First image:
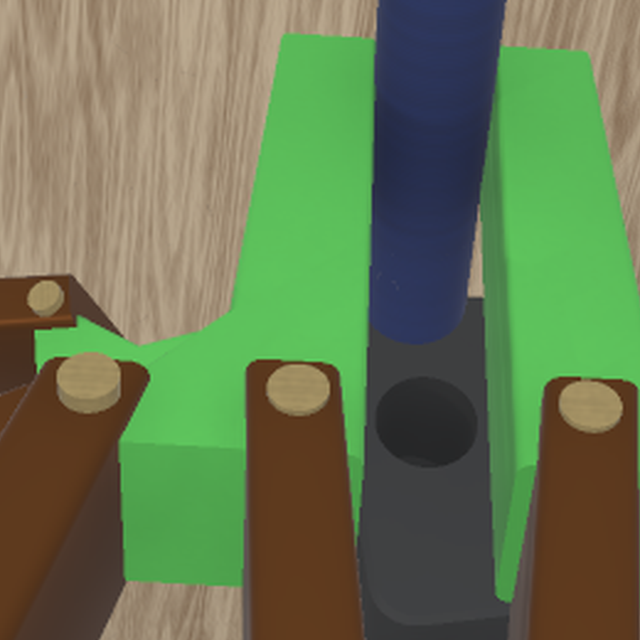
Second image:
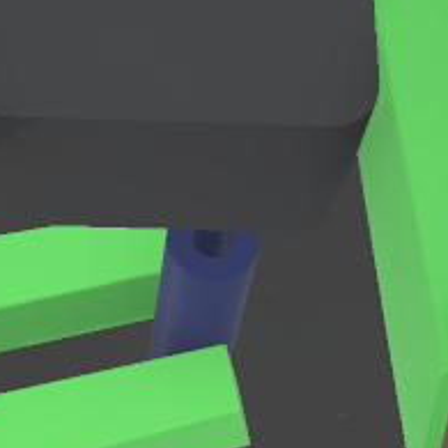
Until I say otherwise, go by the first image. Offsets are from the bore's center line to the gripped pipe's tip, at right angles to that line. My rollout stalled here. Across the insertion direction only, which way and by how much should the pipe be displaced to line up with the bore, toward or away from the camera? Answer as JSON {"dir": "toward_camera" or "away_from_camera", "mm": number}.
{"dir": "toward_camera", "mm": 3.7}
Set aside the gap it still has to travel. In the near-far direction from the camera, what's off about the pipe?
It's too far from the camera.
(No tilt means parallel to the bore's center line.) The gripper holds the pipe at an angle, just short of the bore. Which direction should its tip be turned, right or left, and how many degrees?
Left, 2 degrees
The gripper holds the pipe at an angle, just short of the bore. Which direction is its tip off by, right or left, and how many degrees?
Right, 2 degrees
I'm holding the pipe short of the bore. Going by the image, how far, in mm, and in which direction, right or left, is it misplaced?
3.6 mm, left
